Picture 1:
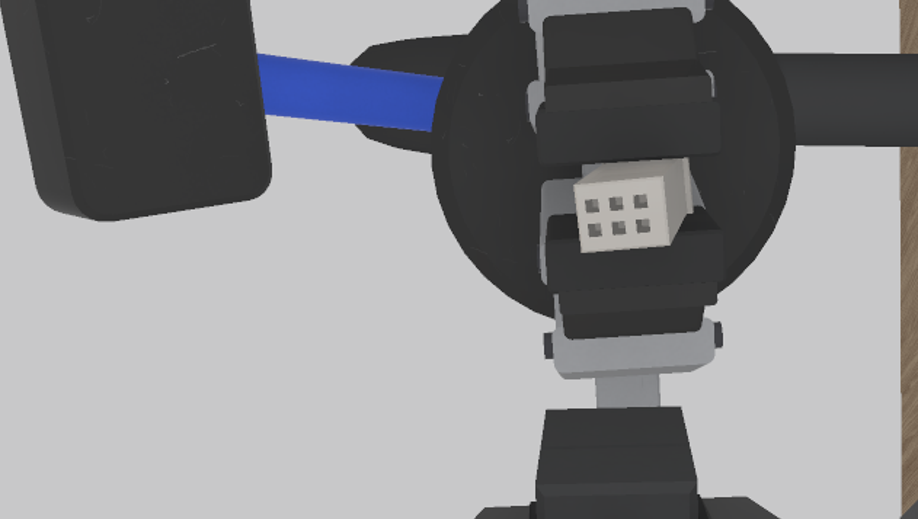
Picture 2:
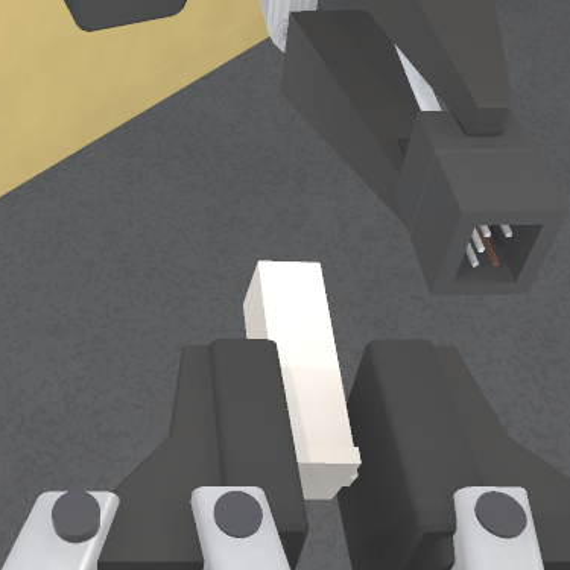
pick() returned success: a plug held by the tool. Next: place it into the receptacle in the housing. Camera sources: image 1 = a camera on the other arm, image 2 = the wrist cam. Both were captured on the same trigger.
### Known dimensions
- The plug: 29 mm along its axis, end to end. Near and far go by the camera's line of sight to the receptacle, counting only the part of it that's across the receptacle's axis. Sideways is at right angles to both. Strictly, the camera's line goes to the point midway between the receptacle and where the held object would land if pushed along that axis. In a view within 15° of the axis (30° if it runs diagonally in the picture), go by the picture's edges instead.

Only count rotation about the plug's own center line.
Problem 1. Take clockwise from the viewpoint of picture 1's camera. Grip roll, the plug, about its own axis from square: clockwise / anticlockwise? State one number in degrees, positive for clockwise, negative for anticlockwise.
-3

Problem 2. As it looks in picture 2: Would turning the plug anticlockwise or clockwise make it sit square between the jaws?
anticlockwise
